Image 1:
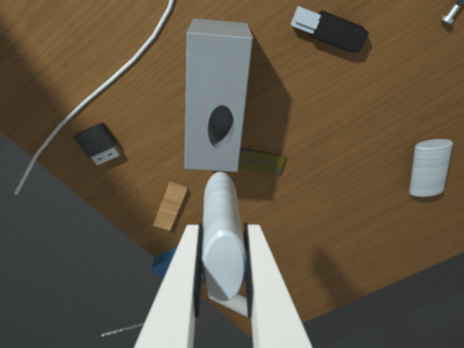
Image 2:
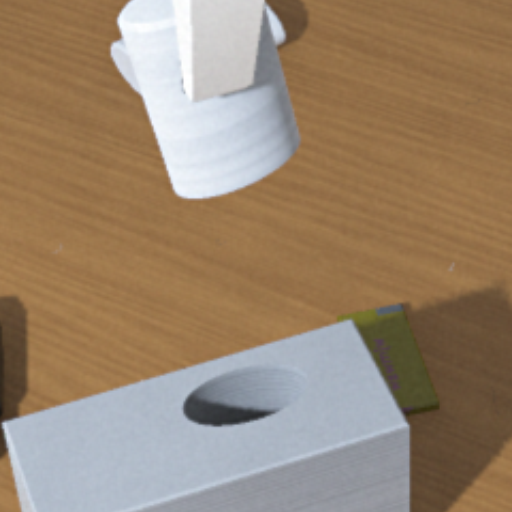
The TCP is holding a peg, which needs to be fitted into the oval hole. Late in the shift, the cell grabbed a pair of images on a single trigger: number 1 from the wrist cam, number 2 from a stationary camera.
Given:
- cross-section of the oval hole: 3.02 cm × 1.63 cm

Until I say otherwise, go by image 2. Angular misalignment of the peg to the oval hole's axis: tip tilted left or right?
Right

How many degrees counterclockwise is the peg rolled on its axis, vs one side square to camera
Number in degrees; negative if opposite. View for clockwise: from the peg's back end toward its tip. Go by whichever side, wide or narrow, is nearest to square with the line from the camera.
+12

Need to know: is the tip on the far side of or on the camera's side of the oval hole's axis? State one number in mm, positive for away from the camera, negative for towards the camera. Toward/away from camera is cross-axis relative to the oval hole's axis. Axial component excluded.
+1

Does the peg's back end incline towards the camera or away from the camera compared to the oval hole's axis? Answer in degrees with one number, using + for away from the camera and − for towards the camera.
-1

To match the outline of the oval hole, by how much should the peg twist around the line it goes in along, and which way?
Clockwise, 4°.

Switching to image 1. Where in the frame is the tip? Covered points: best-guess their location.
(220, 199)

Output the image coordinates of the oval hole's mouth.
(220, 128)

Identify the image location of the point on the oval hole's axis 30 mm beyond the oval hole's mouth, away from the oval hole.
(220, 151)

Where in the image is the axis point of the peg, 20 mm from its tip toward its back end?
(221, 223)

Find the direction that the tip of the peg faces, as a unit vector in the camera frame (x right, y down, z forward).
[-0.06, -0.39, 0.92]

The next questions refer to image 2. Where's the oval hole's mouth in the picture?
(245, 394)

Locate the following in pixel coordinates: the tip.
(238, 166)

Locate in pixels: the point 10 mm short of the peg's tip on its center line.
(228, 132)

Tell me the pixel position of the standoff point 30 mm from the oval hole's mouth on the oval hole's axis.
(237, 305)

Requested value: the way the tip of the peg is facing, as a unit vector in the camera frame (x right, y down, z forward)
[0.20, 0.67, 0.71]

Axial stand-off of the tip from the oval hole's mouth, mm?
71 mm

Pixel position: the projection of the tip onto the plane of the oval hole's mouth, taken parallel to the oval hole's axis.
(256, 391)

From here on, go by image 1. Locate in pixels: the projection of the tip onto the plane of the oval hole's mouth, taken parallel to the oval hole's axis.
(220, 131)

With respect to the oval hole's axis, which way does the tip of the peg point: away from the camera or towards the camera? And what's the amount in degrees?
9° away

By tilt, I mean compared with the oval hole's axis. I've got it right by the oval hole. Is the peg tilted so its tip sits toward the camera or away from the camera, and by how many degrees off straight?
Tip away from the camera, 9°
